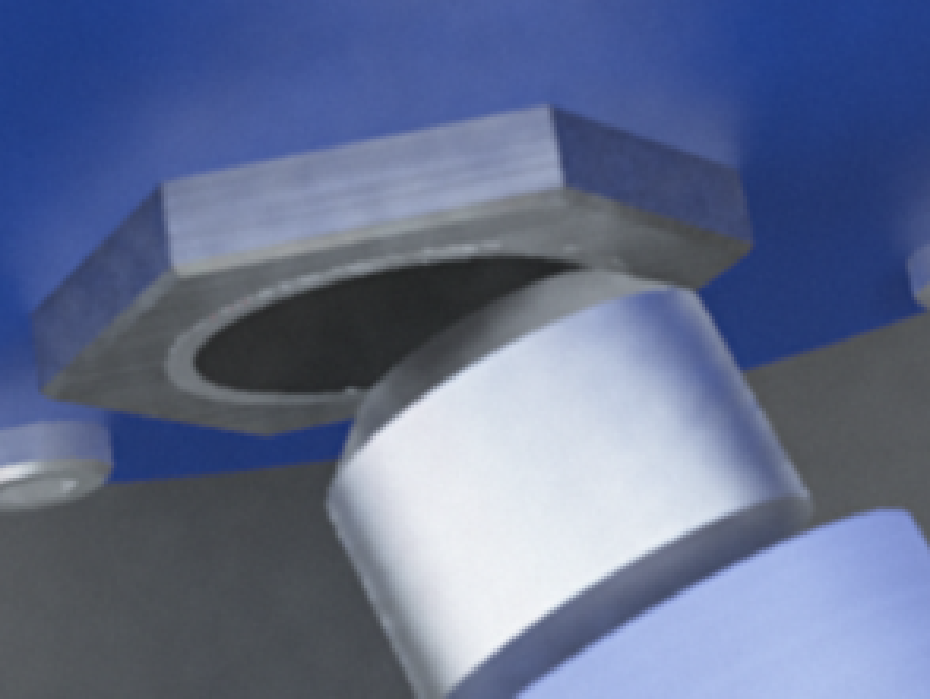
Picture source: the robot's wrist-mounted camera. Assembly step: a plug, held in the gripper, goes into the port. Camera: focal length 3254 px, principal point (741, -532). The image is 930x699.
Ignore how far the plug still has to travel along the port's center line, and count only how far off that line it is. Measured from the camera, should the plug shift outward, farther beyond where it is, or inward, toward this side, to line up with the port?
Outward
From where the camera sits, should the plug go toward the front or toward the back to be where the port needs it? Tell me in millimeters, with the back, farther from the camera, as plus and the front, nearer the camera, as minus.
+0.8 mm
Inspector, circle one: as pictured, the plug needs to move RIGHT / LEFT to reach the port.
Left
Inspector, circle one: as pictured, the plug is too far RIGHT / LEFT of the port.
Right
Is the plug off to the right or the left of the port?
It's off to the right.
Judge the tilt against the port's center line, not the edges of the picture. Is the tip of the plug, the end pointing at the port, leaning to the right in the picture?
No
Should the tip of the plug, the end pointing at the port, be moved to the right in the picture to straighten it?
Yes
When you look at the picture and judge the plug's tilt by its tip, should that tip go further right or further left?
The tip should go further right.
